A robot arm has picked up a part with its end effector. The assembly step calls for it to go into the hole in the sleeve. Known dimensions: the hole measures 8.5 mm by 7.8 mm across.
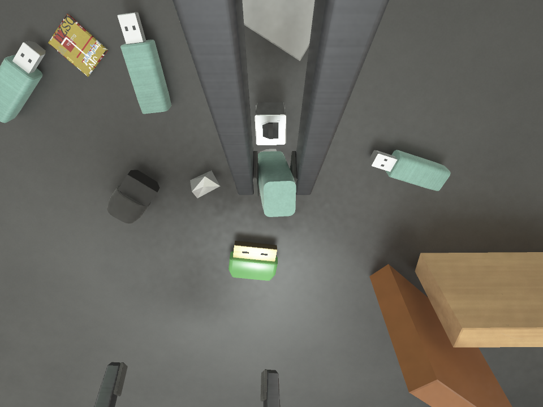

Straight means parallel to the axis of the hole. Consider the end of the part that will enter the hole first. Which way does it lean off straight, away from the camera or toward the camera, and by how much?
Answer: Away from the camera, 6°

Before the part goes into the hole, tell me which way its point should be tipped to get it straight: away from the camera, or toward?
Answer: Toward

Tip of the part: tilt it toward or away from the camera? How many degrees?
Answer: Toward, 6°

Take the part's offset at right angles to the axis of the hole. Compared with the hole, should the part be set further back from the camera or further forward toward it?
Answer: Further forward

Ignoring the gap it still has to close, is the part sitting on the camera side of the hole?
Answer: No

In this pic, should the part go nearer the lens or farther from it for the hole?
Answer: Nearer

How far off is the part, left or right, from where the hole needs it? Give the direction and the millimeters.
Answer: 1.3 mm left

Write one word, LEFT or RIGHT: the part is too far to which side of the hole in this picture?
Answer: LEFT

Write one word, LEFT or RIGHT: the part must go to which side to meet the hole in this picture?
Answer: RIGHT

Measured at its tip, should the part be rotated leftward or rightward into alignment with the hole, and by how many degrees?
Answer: Rightward, 6°

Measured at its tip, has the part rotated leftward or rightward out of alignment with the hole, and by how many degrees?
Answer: Leftward, 6°
